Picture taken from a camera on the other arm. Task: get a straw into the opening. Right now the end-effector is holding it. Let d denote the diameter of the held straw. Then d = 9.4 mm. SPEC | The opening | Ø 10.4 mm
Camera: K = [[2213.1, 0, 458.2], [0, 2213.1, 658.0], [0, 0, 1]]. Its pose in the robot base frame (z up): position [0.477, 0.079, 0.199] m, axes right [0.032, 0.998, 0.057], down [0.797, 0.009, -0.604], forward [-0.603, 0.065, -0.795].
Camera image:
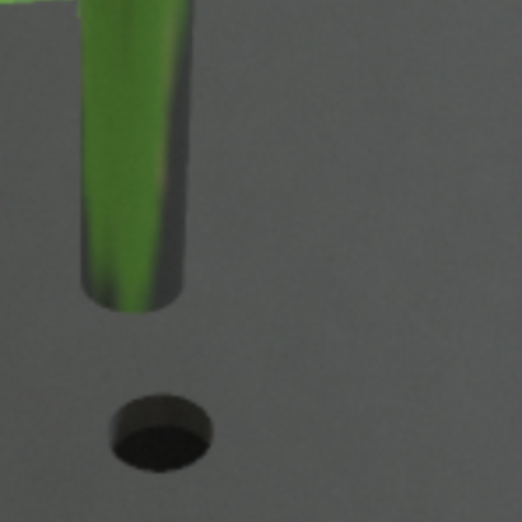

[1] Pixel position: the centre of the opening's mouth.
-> (160, 432)
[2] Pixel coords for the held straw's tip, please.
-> (132, 281)
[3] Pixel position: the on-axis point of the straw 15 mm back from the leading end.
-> (134, 142)
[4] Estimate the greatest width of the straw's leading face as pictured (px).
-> 103 px
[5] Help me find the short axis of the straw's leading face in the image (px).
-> 62 px
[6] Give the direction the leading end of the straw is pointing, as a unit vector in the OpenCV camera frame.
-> [-0.12, 0.68, 0.72]
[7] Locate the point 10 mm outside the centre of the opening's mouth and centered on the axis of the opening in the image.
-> (155, 360)
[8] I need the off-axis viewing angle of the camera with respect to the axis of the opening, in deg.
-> 43°
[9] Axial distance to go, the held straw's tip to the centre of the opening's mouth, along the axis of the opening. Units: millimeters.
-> 17.9 mm
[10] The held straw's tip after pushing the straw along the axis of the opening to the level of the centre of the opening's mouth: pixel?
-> (143, 415)
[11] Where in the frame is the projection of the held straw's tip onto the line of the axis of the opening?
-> (150, 299)
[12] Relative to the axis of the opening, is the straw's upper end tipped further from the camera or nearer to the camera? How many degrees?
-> further, 6°
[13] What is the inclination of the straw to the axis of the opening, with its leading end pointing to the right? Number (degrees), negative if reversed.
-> -4
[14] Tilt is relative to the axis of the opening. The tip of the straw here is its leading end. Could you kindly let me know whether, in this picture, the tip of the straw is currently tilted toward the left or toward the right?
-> The tip is tilted toward the left.
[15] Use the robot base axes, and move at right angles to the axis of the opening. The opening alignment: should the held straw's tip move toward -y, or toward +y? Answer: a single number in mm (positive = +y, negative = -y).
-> +1.8
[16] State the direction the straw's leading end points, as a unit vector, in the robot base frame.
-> [0.11, -0.07, -0.99]
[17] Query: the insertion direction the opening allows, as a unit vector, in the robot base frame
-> [0.00, 0.00, -1.00]
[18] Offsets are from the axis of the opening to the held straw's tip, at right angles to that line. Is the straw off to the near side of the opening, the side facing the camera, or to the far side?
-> far
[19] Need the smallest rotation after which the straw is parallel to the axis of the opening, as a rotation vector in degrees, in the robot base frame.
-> [4, 6, 0]
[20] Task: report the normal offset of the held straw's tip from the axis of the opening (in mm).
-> 2.9 mm
